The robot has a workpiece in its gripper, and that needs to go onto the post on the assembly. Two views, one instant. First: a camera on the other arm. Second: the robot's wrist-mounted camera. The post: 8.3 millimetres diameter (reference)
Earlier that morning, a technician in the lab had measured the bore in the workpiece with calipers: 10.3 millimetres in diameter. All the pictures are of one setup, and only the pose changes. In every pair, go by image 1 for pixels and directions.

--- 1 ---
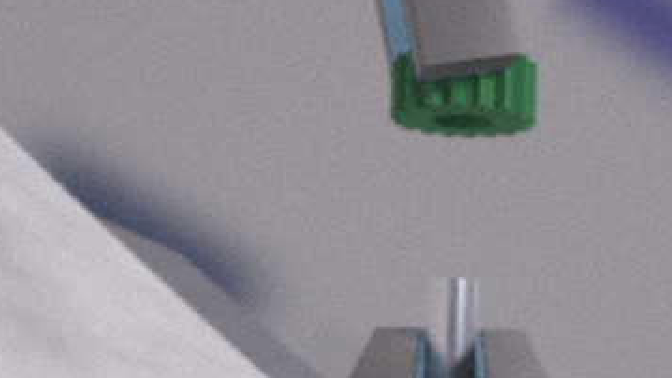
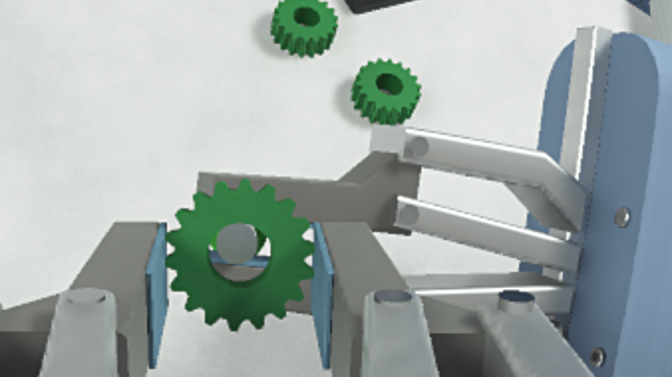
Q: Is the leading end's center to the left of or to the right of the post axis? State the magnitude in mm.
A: 0.9 mm right
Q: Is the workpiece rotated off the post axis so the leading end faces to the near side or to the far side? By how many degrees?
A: 0 degrees
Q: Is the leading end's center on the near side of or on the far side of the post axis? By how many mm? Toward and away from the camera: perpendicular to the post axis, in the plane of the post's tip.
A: 0.4 mm to the near side

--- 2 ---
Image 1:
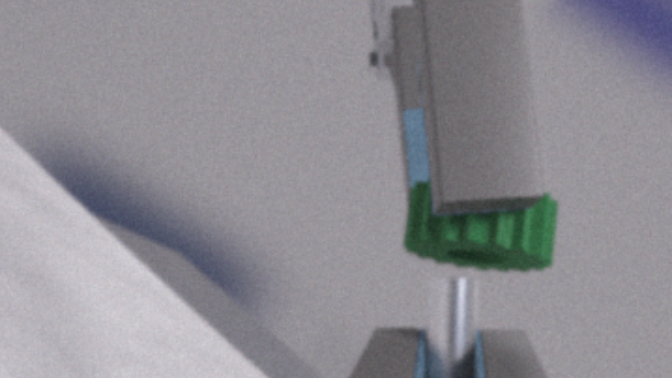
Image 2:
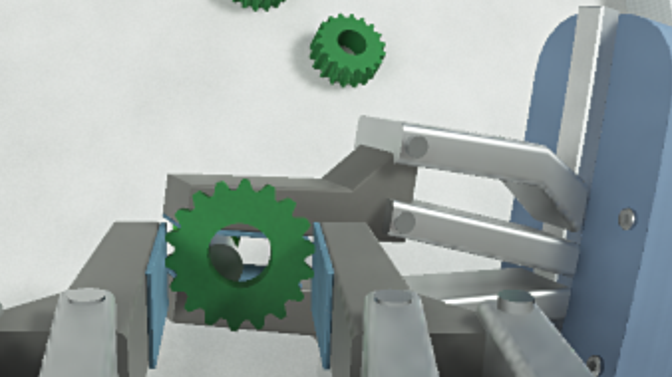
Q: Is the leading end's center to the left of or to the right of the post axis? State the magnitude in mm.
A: 3.9 mm right
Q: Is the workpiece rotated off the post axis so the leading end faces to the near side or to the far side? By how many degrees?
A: 6 degrees to the near side
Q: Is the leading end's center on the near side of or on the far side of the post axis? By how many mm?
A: 2.6 mm to the near side

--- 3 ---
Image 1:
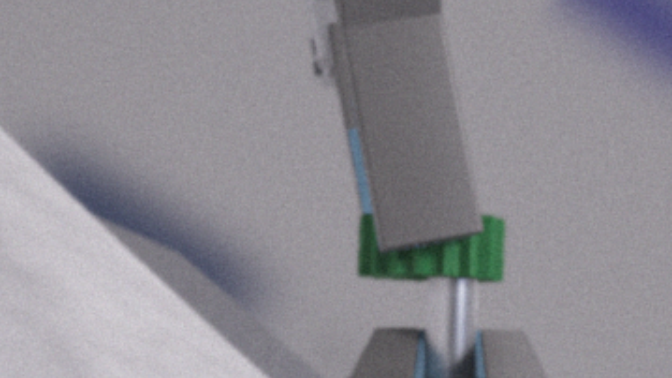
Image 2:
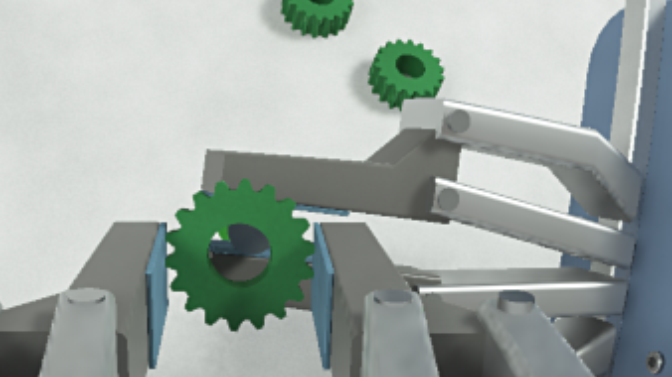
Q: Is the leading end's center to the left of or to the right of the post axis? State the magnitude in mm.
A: 3.7 mm left
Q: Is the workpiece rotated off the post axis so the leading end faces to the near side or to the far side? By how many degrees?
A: 0 degrees
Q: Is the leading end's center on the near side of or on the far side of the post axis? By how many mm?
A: 1.6 mm to the far side

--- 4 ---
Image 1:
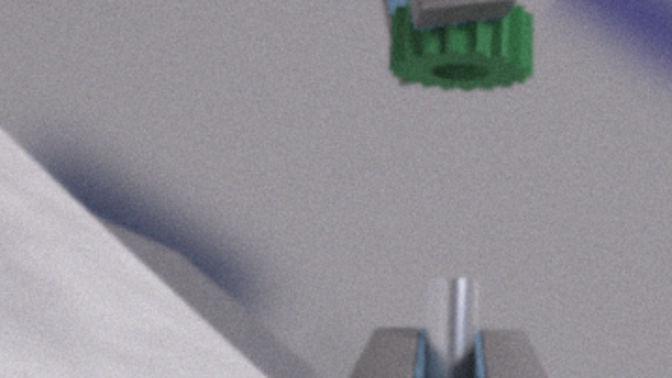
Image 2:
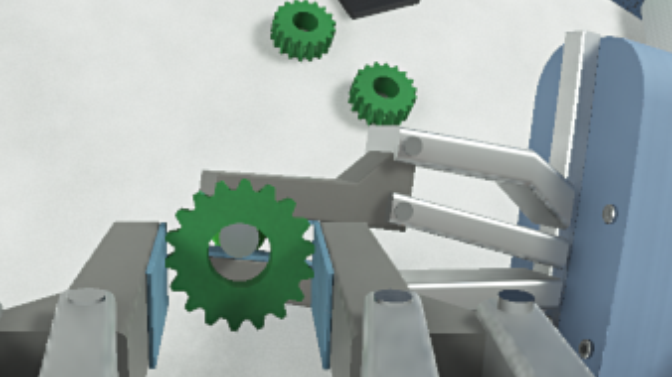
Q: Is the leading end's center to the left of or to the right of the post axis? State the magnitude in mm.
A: 0.3 mm right
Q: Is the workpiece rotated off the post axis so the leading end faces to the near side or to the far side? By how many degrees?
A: 0 degrees
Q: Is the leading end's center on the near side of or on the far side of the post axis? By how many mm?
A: 0.0 mm
